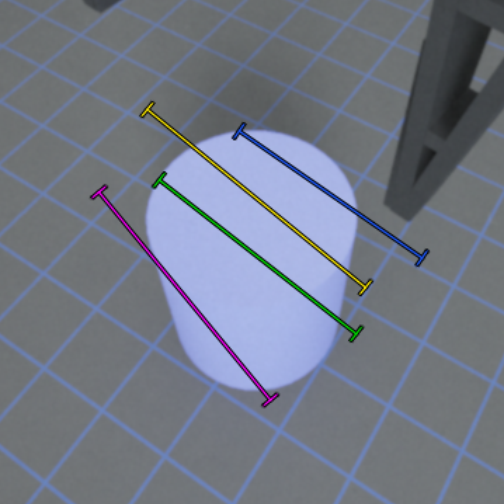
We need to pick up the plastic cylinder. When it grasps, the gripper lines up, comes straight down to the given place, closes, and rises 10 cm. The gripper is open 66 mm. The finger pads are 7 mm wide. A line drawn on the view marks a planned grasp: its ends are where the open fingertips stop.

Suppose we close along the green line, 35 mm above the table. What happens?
It's held firmly, and lifts cleanly.
